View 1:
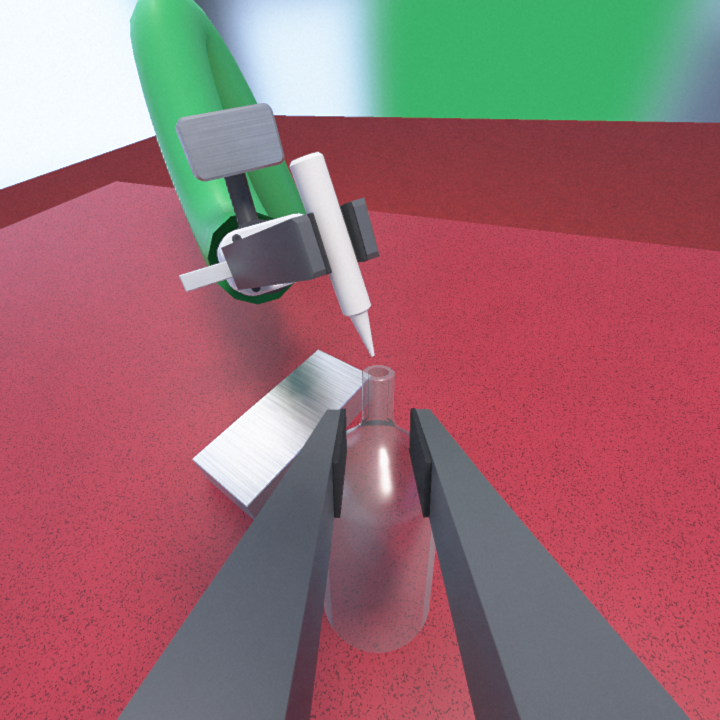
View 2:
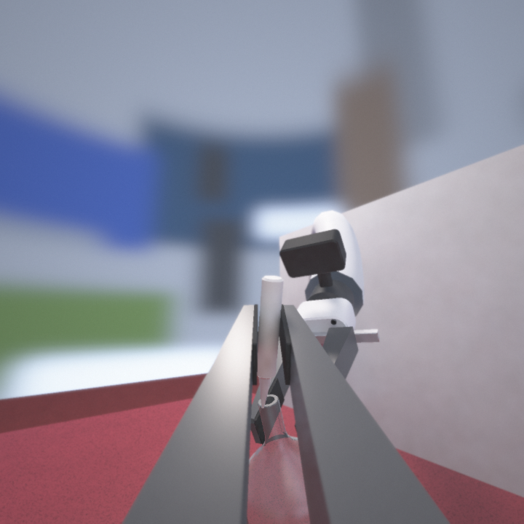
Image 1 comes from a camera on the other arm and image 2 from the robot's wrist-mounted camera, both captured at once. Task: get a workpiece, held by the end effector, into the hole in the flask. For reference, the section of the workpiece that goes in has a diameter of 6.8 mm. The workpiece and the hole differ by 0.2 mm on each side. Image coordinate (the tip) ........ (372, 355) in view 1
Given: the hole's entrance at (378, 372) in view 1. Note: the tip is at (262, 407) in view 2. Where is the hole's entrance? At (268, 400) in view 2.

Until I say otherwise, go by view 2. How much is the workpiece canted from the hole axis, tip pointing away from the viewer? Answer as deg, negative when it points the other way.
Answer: 8

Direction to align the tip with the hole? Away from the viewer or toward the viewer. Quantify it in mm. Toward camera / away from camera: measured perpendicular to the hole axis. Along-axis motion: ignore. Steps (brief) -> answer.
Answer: View 2: tip at (262, 407), hole at (268, 400)
View 1: tip at (372, 355), hole at (378, 372)
Let g be the gap along the axis, d the offset away from view 2's camera, and s the offset to the right in view 2
s ≈ -3.4 mm
In view 2 it looks -2.5 mm out along the axis: 0.87 g + 0.5 d + 0.01 s = -2.5
In view 1 it looks 6.0 mm out along the axis: 0.89 g - 0.38 d - 0.27 s = 6.0
Solving: g = 2.1 mm, d = -8.5 mm
Final answer: 8.5 mm away

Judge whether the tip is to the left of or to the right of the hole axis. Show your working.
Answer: Tip at (262, 407), hole at (268, 400)
Gap along the axis ≈ 2.1 mm
Pushed straight in, it lands at (263, 411)
Its miss has a component of 6.7 px to the left
Scale that way ≈ 1.94 px/mm
Offset = 6.7 / 1.94 = 3.5 mm
Final answer: left
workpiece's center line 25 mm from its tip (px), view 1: (351, 292)
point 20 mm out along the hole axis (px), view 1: (378, 317)
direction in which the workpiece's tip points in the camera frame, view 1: [0.30, 0.85, 0.44]
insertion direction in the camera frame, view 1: [0.01, 0.90, 0.43]
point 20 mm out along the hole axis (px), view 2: (260, 364)
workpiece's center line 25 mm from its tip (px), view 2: (266, 361)
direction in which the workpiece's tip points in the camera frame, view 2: [-0.07, 0.99, 0.14]
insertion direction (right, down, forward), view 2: [0.21, 0.98, 0.05]
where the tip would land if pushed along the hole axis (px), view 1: (372, 360)

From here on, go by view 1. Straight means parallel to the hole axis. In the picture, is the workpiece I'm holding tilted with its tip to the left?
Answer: No

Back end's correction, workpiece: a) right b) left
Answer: a
